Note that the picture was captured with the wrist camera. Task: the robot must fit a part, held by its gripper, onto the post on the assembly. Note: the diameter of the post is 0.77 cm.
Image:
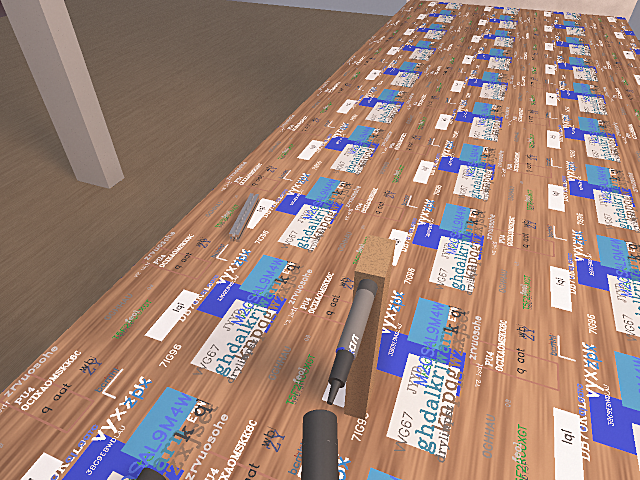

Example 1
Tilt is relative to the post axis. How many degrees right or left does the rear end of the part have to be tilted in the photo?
18° left.
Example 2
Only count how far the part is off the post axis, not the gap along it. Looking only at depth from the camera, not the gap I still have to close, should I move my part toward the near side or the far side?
Toward the far side.
